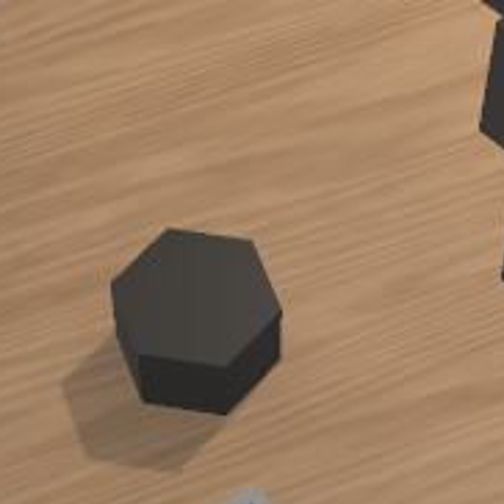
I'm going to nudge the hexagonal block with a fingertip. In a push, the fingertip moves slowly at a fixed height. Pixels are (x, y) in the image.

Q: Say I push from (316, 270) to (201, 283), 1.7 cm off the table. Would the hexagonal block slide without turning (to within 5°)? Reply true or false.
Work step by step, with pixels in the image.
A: In the image, it goes mostly left.
The center of mass is at (196, 322).
The push's line passes above the center of mass.
Pushing left, above the center of mass, turns it counterclockwise.
Answer: false
